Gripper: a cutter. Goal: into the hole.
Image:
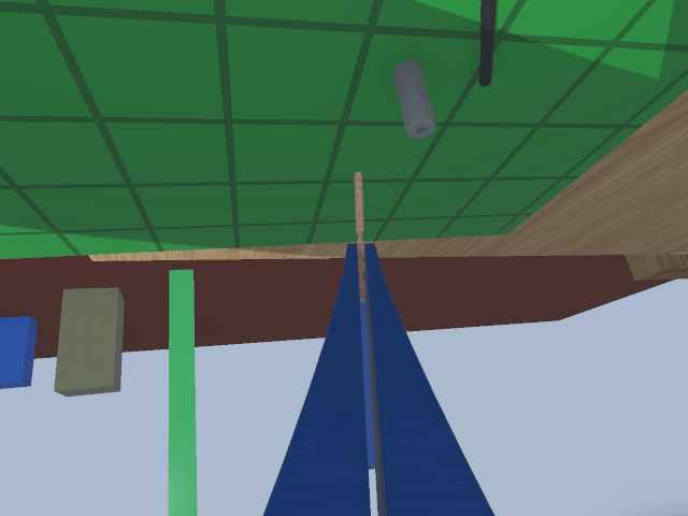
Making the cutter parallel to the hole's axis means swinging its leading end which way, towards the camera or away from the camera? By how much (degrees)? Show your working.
Leading end at (358, 173)
50 mm back along its center line: (362, 298)
If it were straight, that would be at (378, 297)
The difference has a component of 1.4 px towards the camera
At about 0.82 px/mm, that's 1.4 / 0.82 = 1.7 mm
Its back end leans asin(1.7 / 50) = 2° that way, so its leading end points away from the camera
Answer: Towards, 2 degrees
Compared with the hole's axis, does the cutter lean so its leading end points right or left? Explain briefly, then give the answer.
Leading end at (358, 173)
50 mm back along its center line: (362, 298)
If it were straight, that would be at (378, 297)
The difference has a component of 16.0 px left
At about 2.88 px/mm, that's 16.0 / 2.88 = 5.6 mm
Its back end leans asin(5.6 / 50) = 6° that way, so its leading end points right
Answer: Right
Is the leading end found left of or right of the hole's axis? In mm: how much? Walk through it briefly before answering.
Leading end at (358, 173), hole at (421, 130)
Gap along the axis ≈ 16.6 mm
Pushed straight in, it lands at (352, 137)
Its miss has a component of 69.3 px left
Scale that way ≈ 2.52 px/mm
Offset = 69.3 / 2.52 = 27.5 mm
Answer: Left, 27.5 mm
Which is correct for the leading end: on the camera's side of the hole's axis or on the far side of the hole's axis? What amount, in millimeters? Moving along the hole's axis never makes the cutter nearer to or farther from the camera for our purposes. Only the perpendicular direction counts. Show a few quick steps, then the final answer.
Leading end at (358, 173), hole at (421, 130)
Gap along the axis ≈ 16.6 mm
Pushed straight in, it lands at (352, 137)
Its miss has a component of 9.2 px towards the camera
Scale that way ≈ 1.47 px/mm
Offset = 9.2 / 1.47 = 6.3 mm
Answer: Camera's side, 6.3 mm
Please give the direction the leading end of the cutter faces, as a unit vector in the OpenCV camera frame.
[-0.02, -0.93, 0.37]
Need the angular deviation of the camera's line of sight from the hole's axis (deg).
56 degrees
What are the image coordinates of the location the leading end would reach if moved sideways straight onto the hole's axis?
(429, 165)
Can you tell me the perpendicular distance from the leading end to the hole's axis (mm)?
28.2 mm
